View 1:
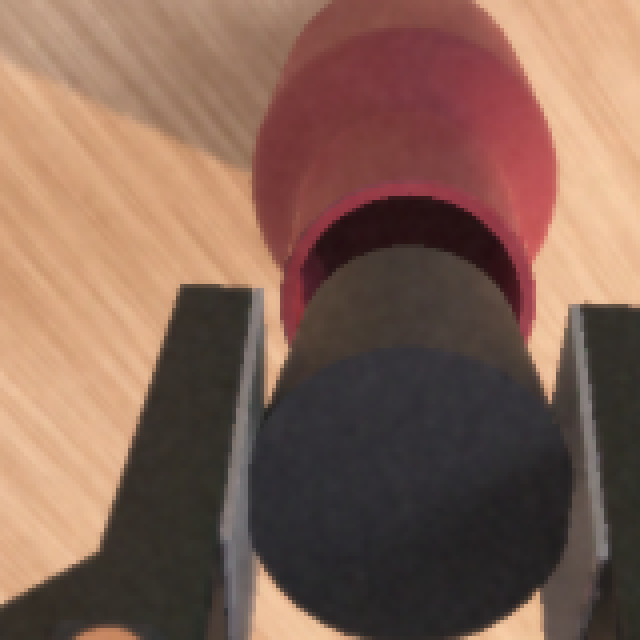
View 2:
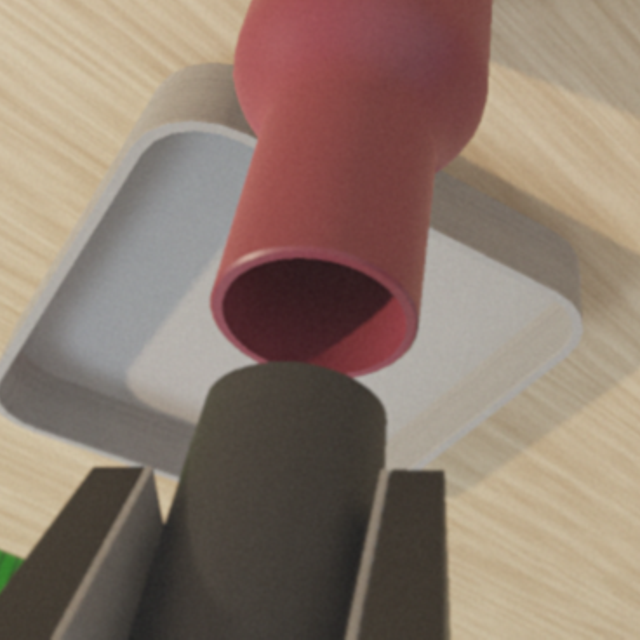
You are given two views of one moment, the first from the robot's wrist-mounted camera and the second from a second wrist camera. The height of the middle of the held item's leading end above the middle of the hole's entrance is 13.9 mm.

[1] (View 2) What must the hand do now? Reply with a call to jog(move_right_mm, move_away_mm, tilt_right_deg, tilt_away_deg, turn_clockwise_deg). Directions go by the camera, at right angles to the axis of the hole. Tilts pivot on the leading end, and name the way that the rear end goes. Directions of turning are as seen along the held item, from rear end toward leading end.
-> jog(-0.1, 0.0, -1, -1, 0)
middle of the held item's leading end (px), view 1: (408,356)
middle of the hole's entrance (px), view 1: (407,307)
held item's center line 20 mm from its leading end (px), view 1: (408,441)
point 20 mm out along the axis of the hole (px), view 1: (410,382)
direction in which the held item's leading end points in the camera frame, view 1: [0.02, -0.44, 0.90]
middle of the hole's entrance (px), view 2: (314,320)
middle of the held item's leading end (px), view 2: (297,414)
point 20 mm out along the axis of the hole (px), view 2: (286,459)
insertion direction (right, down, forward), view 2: [0.02, -0.71, 0.71]
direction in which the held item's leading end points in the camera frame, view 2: [0.01, -0.73, 0.69]
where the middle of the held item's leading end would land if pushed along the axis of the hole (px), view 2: (315,320)
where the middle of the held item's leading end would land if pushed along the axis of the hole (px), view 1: (406,307)
